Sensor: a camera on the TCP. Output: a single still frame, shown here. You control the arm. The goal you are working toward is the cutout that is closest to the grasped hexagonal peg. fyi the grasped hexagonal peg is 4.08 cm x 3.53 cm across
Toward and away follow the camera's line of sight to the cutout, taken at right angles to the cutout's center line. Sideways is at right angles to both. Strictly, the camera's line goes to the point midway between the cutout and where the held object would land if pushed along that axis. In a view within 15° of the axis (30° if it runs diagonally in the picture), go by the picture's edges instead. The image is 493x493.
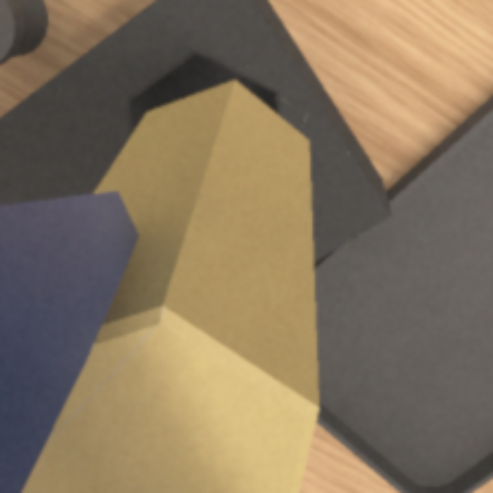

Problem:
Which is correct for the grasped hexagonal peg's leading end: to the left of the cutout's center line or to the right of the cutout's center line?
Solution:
right
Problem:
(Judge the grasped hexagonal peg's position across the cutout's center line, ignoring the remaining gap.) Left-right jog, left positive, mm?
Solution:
6.8 mm
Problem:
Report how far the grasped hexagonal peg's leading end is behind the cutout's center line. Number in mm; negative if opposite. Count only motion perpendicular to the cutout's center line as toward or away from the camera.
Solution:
-5.7
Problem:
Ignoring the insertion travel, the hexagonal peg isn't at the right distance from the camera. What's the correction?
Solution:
Move it farther from the camera.
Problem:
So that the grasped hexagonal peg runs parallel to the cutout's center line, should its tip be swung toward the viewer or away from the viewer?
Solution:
away
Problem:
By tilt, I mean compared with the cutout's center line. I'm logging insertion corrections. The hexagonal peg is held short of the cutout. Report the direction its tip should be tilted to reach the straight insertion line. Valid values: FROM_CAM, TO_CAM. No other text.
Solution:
FROM_CAM
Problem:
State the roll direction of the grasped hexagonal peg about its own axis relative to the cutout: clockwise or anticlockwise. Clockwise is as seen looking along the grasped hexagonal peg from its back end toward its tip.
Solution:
clockwise
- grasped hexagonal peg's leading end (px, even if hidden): (224, 168)
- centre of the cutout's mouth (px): (207, 141)
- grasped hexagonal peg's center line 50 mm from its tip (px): (196, 274)
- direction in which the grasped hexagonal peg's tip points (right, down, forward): [-0.04, -0.50, 0.86]
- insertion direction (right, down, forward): [-0.01, -0.43, 0.90]
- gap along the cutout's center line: 32.3 mm
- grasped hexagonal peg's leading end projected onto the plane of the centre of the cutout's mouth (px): (239, 135)
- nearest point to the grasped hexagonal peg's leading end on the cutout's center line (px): (186, 174)
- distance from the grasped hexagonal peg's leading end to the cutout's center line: 8.8 mm
